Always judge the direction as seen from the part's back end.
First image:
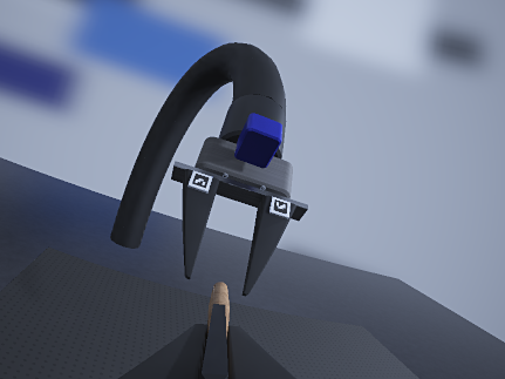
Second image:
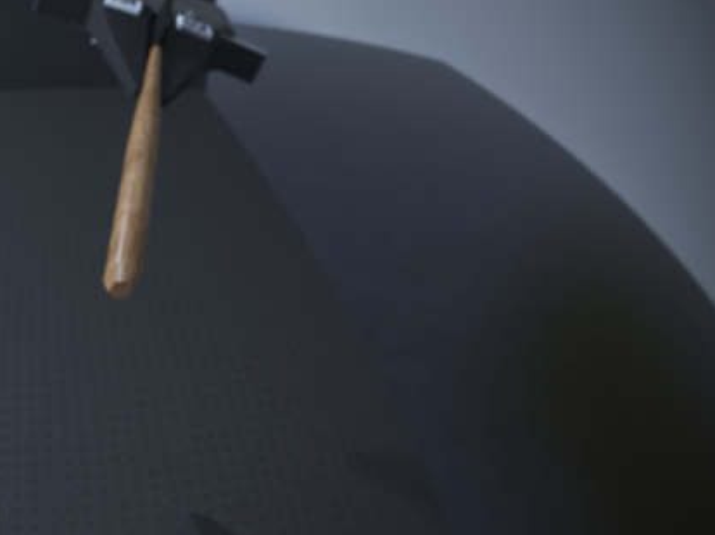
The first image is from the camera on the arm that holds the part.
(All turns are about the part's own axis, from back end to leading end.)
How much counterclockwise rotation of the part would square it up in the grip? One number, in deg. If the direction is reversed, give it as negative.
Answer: 0
